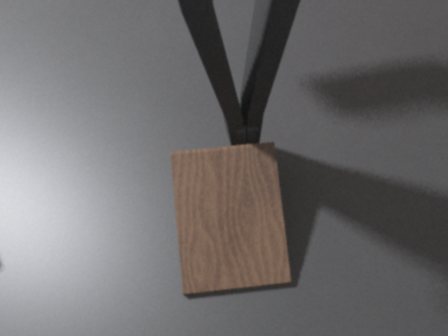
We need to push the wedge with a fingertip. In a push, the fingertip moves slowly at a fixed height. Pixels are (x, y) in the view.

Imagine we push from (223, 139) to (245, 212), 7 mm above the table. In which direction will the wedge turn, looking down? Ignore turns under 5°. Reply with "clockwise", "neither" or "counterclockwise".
clockwise

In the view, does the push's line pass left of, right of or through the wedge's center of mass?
Right of it

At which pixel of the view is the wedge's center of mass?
(228, 205)

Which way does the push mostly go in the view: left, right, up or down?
down
